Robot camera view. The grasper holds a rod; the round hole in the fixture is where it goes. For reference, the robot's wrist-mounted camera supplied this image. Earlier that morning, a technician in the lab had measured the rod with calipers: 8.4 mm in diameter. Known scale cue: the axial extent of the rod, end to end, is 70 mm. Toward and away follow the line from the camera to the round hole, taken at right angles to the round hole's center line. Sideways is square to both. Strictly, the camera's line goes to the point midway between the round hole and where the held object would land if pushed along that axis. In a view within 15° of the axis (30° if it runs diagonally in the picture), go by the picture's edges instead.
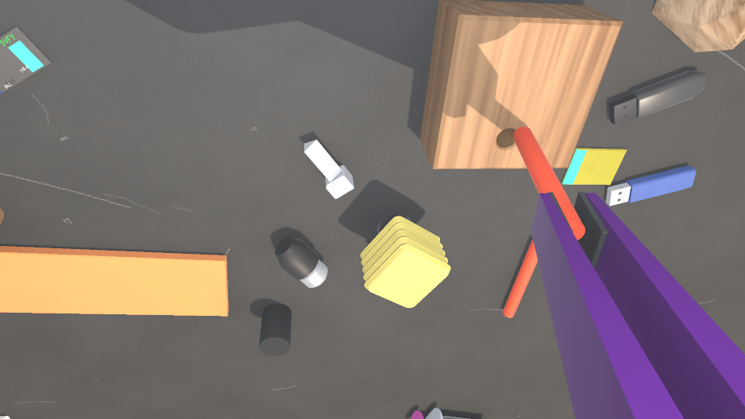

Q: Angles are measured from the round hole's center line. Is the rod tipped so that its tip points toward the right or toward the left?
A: Its tip points toward the right.
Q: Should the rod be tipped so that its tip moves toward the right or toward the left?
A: Its tip should move toward the left.
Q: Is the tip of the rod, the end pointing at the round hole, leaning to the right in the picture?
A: Yes
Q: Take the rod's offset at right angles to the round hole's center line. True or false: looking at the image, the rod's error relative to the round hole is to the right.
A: True
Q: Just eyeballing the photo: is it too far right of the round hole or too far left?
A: It's too far right.
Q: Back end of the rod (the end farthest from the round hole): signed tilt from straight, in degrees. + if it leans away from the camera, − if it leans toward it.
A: -7°
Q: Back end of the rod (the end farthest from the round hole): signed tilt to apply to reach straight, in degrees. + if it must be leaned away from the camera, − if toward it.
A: 7°
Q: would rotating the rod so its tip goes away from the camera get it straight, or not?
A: no
